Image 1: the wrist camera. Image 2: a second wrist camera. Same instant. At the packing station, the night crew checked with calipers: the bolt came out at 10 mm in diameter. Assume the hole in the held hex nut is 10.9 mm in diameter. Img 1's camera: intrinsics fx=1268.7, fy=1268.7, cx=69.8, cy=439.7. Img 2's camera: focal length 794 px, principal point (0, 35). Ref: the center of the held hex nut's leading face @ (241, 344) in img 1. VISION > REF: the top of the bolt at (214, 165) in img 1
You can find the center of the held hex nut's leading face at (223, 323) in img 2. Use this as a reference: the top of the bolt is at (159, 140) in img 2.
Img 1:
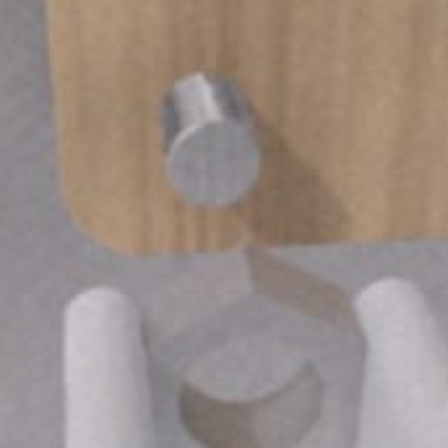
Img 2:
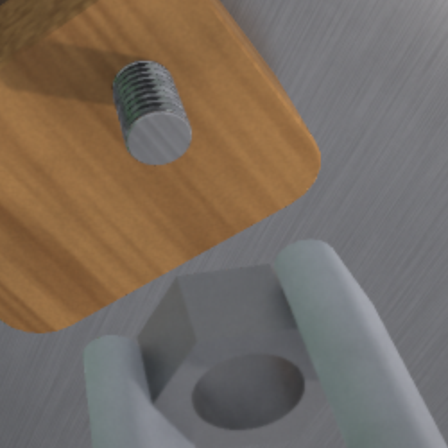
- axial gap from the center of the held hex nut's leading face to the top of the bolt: 3.47 cm
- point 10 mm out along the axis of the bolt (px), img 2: (173, 184)
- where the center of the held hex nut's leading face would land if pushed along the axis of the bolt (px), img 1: (204, 176)
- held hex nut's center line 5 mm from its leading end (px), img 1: (247, 376)
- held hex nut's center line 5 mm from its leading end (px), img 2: (237, 362)
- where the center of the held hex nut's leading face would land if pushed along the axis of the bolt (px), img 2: (161, 131)
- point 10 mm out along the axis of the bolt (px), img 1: (224, 205)
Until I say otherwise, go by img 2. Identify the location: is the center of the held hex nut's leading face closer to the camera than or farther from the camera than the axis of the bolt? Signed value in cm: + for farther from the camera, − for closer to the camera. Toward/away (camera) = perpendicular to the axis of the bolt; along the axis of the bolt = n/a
-0.14
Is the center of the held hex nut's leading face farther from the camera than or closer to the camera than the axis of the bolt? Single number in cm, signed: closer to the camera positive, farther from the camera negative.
0.14
